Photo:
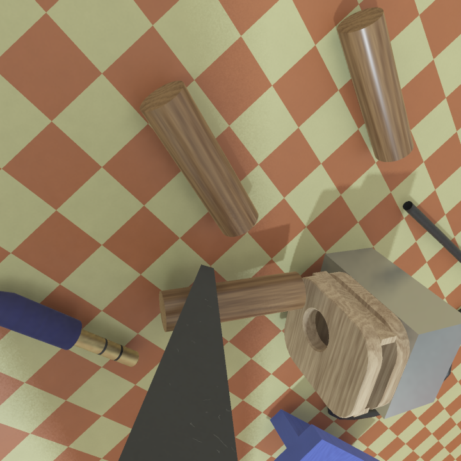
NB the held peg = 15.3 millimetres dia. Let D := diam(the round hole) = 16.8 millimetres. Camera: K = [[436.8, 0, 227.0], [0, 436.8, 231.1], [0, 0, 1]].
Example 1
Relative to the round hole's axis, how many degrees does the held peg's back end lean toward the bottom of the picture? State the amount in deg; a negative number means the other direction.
-1.0
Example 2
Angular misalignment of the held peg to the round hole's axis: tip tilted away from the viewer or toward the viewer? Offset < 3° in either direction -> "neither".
Toward
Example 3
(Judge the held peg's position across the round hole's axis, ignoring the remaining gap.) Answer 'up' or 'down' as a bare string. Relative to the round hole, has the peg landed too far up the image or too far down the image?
up
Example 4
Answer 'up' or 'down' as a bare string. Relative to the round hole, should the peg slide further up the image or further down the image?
down
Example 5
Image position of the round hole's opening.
(315, 329)
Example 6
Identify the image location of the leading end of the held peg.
(297, 290)
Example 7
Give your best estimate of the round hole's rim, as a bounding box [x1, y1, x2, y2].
[303, 309, 327, 350]
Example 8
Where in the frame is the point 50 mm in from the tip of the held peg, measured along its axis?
(176, 309)
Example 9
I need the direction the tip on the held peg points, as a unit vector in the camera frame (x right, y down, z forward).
[0.95, -0.11, 0.29]
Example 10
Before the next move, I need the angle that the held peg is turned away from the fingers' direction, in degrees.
68.3°
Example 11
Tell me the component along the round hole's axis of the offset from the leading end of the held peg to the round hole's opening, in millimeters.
6.7 mm
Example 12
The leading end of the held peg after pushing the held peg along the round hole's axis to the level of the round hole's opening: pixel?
(310, 287)
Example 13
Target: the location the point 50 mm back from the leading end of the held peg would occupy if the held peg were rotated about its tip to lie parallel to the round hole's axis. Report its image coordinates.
(180, 309)
